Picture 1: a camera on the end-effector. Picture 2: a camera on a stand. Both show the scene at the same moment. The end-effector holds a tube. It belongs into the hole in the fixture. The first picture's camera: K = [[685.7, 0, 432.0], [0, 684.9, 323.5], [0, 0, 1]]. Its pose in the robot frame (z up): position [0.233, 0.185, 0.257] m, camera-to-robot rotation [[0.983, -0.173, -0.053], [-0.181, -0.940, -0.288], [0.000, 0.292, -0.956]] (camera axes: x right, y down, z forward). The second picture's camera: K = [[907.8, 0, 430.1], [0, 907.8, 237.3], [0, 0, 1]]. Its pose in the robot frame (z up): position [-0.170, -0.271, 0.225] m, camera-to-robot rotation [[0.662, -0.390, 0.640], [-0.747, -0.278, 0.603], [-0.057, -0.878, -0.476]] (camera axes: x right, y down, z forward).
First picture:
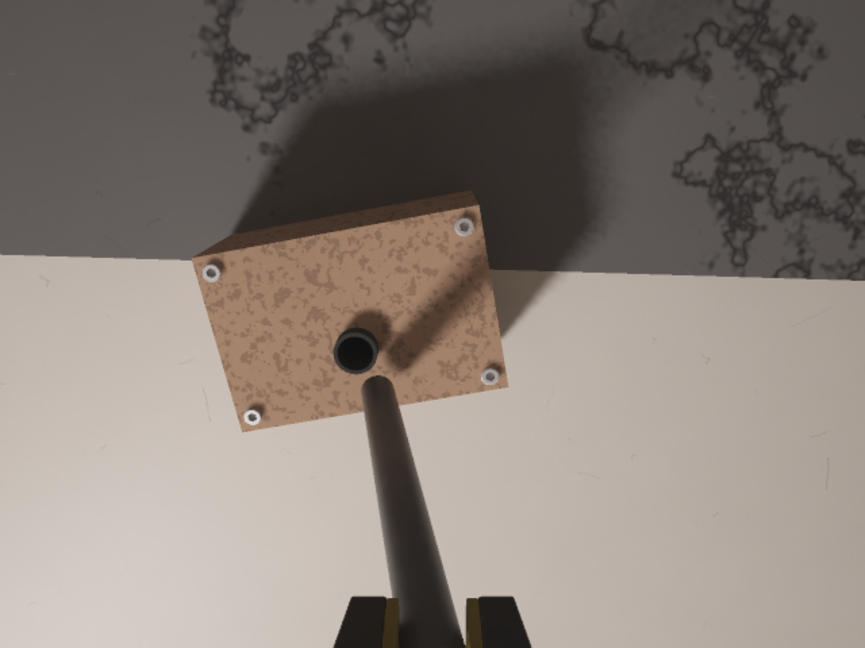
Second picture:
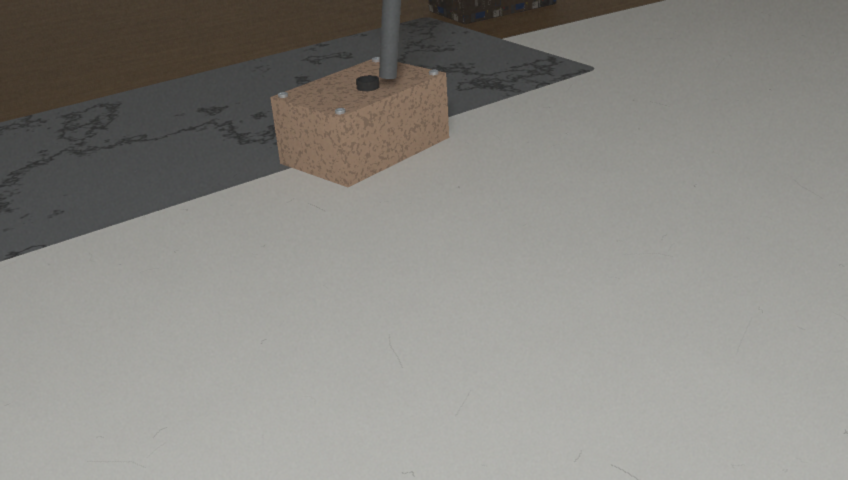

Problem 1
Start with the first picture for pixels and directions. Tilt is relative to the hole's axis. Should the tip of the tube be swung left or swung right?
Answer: It should be swung right.
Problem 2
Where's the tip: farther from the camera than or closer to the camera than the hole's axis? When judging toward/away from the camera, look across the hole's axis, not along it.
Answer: farther
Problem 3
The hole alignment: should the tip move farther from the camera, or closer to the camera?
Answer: closer
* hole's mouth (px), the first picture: (355, 353)
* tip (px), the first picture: (377, 391)
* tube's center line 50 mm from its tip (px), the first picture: (393, 466)
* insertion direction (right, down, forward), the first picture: [0.00, -0.29, 0.96]
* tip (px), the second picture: (387, 76)
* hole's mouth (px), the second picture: (367, 78)
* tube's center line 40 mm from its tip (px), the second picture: (391, 9)
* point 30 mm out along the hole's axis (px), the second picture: (362, 30)
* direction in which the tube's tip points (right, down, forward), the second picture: [-0.07, 0.92, 0.39]
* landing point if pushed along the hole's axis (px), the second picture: (388, 80)
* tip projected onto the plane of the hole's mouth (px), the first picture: (378, 388)
